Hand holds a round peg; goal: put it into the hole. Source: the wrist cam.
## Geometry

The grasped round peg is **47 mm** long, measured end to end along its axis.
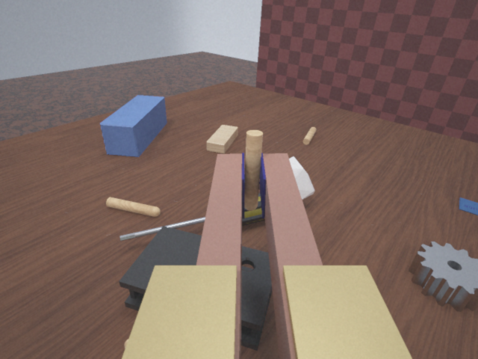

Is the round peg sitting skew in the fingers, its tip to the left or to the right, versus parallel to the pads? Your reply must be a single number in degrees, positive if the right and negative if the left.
-2

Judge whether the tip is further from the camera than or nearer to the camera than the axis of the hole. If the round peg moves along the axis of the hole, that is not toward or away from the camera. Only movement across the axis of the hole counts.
Further

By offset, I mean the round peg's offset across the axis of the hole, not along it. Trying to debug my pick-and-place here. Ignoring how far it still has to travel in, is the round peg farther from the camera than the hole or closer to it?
Farther

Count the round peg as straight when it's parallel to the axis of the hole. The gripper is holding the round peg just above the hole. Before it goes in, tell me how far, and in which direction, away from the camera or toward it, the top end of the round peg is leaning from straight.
2 degrees, away from the camera

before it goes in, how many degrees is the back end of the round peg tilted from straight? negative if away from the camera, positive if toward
-2°

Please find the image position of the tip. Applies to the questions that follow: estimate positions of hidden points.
(250, 209)

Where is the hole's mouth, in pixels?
(247, 264)

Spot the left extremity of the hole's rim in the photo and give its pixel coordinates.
(240, 263)

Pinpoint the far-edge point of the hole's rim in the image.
(247, 258)

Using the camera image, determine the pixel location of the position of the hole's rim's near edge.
(246, 270)

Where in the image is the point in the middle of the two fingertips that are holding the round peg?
(252, 171)

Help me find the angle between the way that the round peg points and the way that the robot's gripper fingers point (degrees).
89°

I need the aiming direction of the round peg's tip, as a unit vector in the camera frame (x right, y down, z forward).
[-0.03, 0.86, 0.51]

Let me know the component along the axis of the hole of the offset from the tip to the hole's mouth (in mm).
30.8 mm

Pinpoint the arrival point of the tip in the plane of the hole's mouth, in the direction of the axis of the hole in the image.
(247, 247)

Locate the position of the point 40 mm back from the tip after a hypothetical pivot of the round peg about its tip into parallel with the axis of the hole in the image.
(255, 147)
